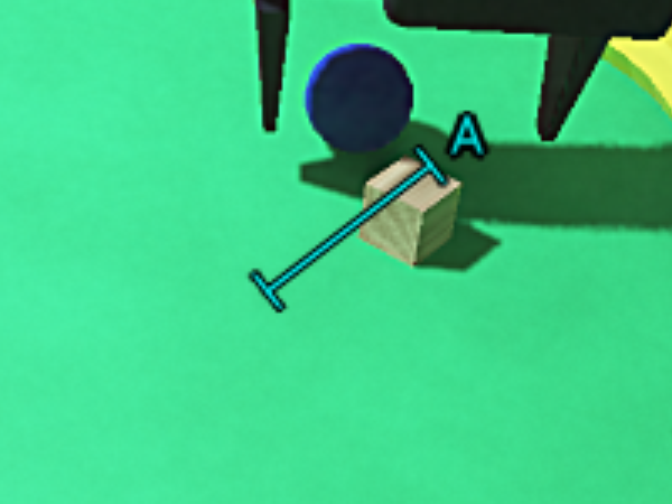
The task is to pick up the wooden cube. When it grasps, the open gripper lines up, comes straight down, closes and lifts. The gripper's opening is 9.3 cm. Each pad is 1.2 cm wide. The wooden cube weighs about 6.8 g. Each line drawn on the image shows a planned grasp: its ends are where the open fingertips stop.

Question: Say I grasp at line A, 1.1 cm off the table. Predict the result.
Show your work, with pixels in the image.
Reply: Open fingertips: [267, 291] and [430, 165]
Way in: clear.
The fingers overlap it by 1.1 cm from their tips.
Width at the pads: 2.3 cm
Once gripped, the pads press on it about 5° from head-on.
Weight: about 6.8 g
Center of mass: [409, 211], 0.9 cm horizontally from the middle of where it's gripped
The pads can hold that.
Answer: It's held firmly, and lifts cleanly.
